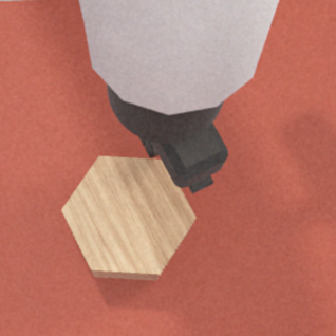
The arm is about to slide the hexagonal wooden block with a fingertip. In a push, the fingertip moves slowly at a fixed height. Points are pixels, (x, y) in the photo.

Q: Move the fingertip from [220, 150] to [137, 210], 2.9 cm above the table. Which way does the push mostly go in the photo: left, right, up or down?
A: left

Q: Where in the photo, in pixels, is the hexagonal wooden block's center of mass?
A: [128, 220]

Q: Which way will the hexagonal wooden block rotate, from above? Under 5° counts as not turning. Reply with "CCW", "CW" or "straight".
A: straight
